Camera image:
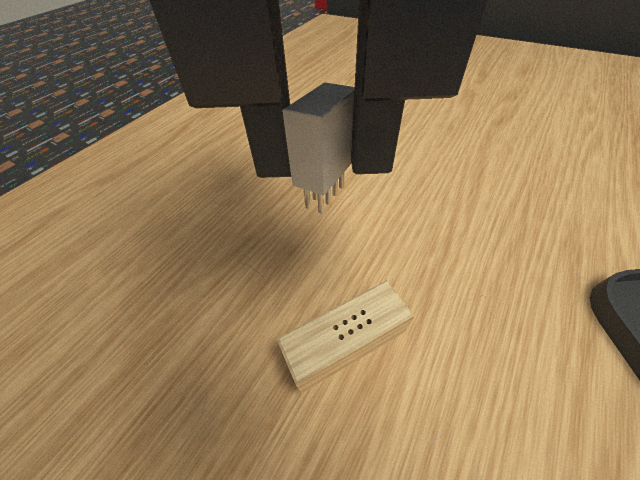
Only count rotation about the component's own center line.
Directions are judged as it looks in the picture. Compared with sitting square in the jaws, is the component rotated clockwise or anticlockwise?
clockwise
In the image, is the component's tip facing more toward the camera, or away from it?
away
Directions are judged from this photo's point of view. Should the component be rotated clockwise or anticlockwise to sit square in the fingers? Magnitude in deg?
30° anticlockwise
